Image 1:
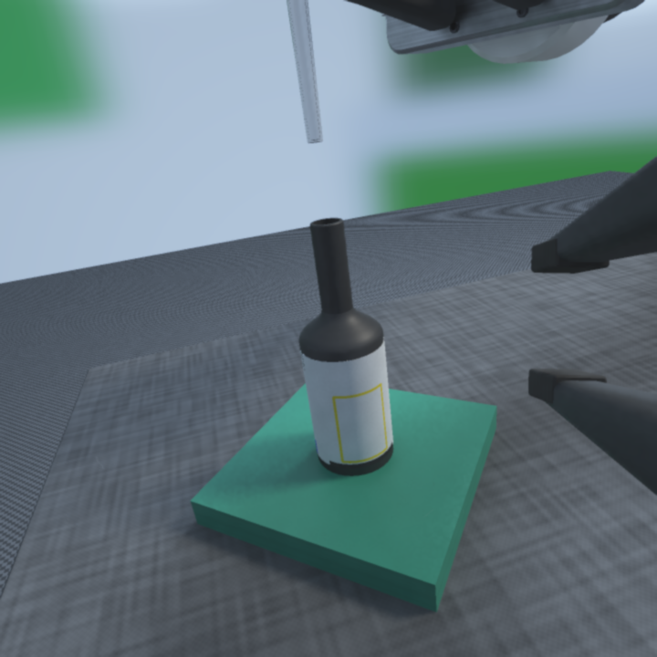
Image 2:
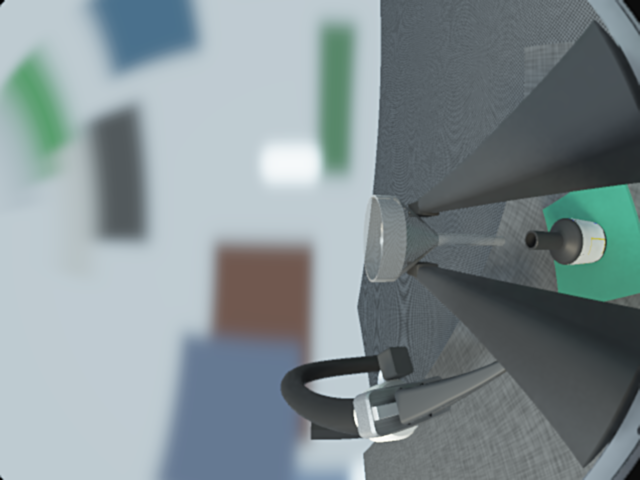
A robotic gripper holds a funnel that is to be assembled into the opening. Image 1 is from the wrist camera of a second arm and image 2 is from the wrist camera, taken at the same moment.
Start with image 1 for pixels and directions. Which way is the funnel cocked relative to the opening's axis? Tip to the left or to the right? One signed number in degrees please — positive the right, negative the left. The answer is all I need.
0.0
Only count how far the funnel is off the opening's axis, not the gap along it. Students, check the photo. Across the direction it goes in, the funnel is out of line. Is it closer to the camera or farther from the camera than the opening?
Closer
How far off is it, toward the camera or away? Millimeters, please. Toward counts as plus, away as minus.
+1.3 mm
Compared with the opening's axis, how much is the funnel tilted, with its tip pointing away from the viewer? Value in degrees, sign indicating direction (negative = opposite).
0.2
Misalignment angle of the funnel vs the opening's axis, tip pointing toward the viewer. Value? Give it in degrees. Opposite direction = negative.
-0.2
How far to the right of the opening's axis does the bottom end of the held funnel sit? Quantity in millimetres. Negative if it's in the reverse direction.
-0.3
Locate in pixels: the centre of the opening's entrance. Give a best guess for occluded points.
(326, 221)
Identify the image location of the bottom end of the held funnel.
(315, 142)
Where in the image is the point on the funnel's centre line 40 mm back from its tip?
(298, 7)
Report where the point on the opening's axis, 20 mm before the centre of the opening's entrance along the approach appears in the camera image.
(319, 165)
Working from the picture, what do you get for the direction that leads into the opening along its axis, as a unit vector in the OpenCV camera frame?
[0.12, 0.91, 0.40]
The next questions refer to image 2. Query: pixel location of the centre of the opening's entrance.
(530, 240)
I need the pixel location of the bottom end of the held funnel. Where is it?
(502, 240)
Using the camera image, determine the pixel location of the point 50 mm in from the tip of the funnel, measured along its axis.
(433, 239)
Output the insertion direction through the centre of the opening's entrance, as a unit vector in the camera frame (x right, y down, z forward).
[1.00, 0.02, -0.01]
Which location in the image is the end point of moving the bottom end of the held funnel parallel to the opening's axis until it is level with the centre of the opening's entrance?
(529, 241)
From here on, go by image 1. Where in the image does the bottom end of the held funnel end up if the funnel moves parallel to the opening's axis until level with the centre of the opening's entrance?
(325, 222)
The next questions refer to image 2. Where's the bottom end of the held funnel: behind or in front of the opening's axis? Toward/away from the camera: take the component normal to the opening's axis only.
Behind
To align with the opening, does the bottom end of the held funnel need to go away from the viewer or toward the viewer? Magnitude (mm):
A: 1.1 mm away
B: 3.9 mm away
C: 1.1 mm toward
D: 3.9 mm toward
C
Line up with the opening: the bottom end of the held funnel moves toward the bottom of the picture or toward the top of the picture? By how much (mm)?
Up, 0.8 mm
